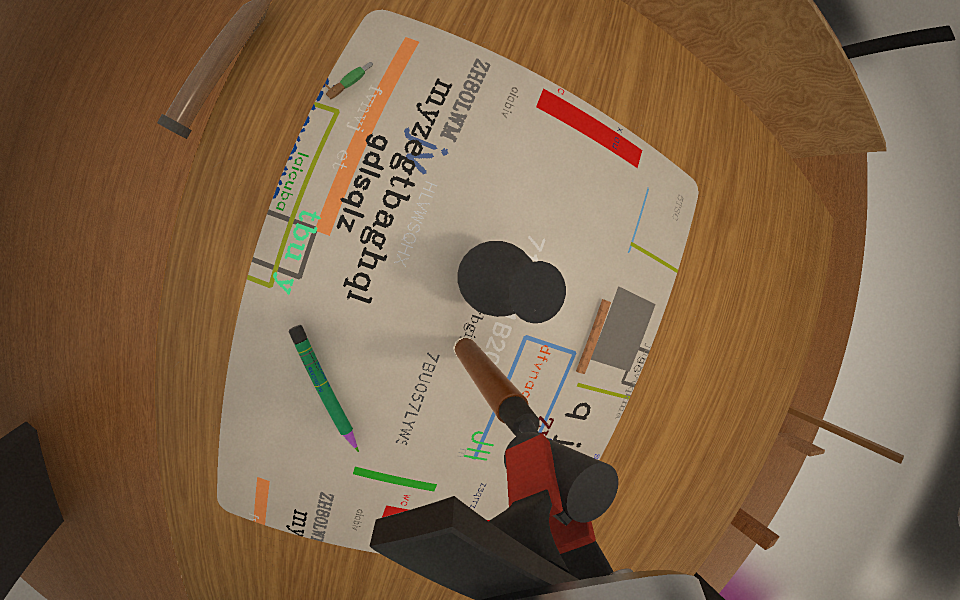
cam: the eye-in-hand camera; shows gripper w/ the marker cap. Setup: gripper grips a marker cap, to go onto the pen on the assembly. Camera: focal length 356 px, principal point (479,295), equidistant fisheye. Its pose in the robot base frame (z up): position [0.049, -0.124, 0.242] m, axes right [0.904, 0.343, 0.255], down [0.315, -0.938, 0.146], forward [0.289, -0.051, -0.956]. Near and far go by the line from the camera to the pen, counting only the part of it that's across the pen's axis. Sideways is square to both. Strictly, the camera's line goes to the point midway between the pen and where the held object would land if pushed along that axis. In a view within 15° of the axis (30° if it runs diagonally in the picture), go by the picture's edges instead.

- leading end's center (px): (526,455)
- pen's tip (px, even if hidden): (536,438)
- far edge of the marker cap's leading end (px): (538,470)
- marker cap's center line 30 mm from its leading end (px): (575,483)
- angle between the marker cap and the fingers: 36°
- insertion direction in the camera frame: [-0.25, -0.15, 0.96]
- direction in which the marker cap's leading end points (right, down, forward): [-0.36, 0.10, 0.93]
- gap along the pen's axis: 12.7 mm
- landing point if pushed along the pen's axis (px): (514,437)
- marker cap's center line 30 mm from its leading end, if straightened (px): (563,506)

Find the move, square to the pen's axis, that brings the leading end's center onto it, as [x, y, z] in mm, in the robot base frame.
[9.8, 1.2, 0.0]

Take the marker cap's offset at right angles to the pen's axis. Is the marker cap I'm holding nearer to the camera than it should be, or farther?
It's nearer than it should be.

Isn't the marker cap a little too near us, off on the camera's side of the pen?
Yes

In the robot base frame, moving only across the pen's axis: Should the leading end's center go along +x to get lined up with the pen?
yes

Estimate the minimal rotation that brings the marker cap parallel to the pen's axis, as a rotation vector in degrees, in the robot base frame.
[16, -1, 0]

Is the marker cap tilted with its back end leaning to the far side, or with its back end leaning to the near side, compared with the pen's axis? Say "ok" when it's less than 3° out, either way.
near side

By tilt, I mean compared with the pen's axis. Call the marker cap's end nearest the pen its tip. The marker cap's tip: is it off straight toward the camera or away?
Away, by 8°.

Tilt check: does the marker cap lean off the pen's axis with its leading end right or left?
left

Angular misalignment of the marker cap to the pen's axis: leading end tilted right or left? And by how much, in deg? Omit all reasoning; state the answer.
left, 13°
